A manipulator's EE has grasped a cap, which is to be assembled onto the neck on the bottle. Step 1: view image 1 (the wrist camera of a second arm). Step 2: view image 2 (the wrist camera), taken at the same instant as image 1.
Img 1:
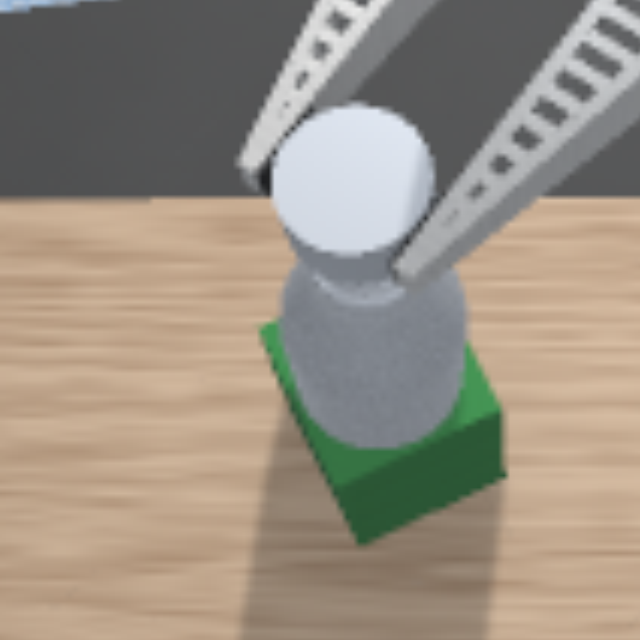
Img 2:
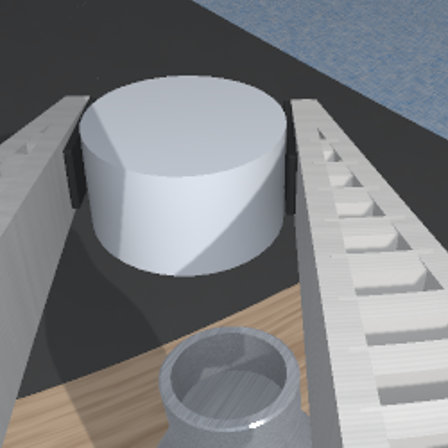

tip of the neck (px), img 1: [366, 251]
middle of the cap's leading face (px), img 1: [361, 214]
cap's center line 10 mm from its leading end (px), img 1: [355, 193]
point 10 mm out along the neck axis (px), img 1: [364, 235]
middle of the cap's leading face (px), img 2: [187, 213]
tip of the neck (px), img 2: [228, 374]
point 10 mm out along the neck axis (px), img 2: [223, 340]
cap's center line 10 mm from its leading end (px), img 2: [184, 161]
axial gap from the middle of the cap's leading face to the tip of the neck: 0.0363 m
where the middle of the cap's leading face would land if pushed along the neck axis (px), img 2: [211, 358]
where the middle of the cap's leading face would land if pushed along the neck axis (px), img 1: [367, 273]
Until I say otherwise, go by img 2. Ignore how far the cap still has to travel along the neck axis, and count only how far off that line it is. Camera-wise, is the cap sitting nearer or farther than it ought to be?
farther
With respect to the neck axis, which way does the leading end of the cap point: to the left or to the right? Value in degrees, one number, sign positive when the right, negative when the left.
-4
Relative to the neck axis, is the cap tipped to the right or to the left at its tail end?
right
